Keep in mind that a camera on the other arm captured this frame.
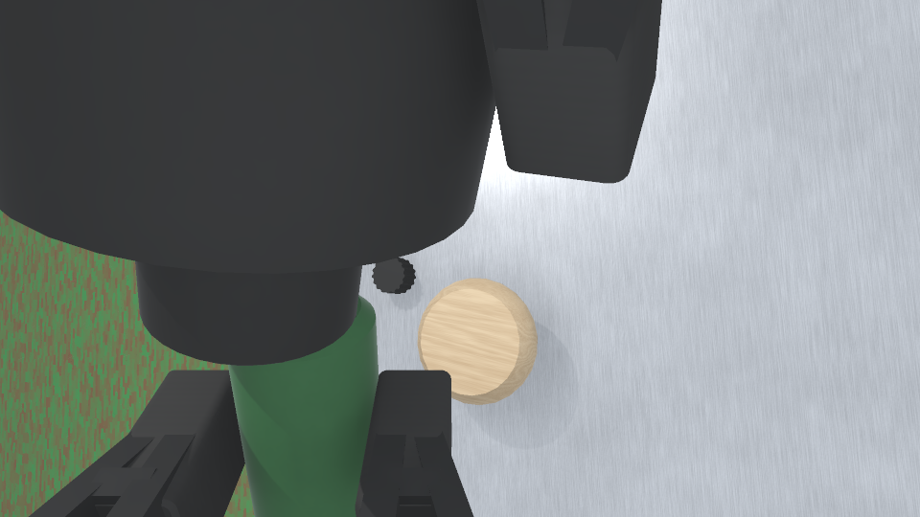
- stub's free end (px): (299, 308)
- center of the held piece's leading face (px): (254, 301)
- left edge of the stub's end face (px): (235, 317)
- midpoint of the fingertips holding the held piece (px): (297, 94)
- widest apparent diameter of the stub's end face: 126 px
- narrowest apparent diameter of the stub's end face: 58 px
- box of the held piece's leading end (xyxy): [139, 252, 356, 367]
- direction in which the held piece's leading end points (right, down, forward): [-0.18, 0.87, 0.46]
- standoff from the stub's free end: 3 mm
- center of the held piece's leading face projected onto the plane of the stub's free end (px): (258, 324)
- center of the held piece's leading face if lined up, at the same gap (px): (297, 286)
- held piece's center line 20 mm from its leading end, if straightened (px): (229, 124)

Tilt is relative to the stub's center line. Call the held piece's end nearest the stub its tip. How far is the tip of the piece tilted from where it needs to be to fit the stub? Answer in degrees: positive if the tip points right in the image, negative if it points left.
-8°

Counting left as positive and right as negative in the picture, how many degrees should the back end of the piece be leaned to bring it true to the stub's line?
8°

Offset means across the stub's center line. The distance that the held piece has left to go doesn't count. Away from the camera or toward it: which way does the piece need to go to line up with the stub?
away

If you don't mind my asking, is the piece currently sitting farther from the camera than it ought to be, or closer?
closer

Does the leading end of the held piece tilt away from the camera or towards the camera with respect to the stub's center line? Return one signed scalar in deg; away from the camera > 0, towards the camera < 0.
7

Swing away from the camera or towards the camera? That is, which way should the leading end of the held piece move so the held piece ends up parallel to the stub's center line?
towards
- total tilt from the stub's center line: 10°
